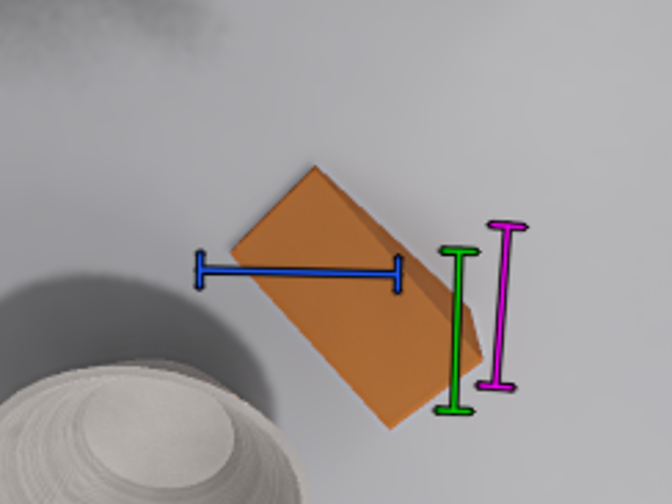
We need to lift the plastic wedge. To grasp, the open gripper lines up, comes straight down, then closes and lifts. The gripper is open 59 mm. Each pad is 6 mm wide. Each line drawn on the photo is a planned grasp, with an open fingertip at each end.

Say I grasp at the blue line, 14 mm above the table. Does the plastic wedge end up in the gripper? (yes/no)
no
